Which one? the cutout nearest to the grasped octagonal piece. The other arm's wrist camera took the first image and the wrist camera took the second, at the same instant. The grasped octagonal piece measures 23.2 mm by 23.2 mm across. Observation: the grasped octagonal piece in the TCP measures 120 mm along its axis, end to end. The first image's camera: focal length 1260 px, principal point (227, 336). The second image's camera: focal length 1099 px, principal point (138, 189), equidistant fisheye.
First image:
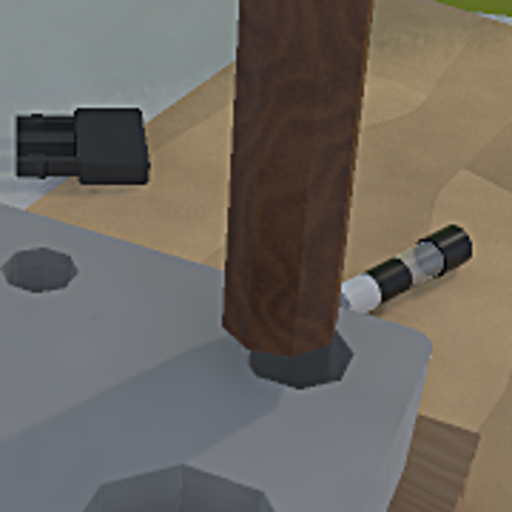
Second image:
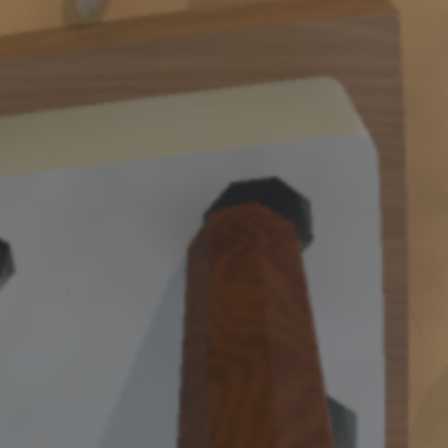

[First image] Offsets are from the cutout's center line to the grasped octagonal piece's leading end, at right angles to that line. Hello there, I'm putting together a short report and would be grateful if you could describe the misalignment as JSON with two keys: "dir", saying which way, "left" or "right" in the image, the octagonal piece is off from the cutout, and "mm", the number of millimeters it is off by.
{"dir": "left", "mm": 4.2}

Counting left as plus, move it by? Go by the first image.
-4.2 mm

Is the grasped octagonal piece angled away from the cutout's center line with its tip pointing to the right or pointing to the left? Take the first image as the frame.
right

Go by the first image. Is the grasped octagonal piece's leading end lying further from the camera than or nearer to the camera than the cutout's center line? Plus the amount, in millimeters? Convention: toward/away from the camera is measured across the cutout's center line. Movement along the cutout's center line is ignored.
1.1 mm nearer

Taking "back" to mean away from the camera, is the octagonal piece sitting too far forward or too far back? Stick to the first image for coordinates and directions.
too far forward

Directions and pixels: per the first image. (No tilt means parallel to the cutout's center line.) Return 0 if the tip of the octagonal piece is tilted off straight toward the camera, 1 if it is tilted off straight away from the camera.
0

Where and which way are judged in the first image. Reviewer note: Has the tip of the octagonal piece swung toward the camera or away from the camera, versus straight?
The tip has swung 5.0° toward the camera.

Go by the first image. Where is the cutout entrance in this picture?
(296, 350)

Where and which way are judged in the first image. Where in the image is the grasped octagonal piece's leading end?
(280, 323)

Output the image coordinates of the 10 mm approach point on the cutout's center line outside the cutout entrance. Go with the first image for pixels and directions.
(301, 314)

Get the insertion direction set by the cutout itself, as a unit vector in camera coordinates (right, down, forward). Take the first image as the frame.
[-0.08, 0.77, 0.63]

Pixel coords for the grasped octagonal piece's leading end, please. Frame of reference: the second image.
(245, 255)

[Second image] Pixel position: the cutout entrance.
(258, 228)

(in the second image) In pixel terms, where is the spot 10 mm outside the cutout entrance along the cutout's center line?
(263, 249)

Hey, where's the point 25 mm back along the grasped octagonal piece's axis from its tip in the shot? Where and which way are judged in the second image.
(249, 310)

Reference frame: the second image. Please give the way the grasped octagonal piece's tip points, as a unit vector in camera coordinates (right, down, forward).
[0.06, -0.36, 0.93]

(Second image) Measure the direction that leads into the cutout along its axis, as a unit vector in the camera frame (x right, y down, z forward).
[-0.01, -0.42, 0.91]

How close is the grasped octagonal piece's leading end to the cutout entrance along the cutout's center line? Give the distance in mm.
7.8 mm

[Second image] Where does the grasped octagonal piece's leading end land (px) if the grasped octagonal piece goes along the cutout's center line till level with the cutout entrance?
(242, 238)

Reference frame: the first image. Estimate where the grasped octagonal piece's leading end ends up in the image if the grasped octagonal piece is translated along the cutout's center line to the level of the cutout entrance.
(276, 351)

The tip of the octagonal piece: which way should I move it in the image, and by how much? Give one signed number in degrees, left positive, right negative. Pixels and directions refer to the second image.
3.2°

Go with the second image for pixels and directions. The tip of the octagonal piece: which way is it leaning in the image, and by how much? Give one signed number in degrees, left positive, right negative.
-3.2°

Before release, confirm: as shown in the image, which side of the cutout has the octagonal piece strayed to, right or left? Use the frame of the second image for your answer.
Left

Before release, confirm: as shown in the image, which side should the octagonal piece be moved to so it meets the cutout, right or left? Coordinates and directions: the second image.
Right
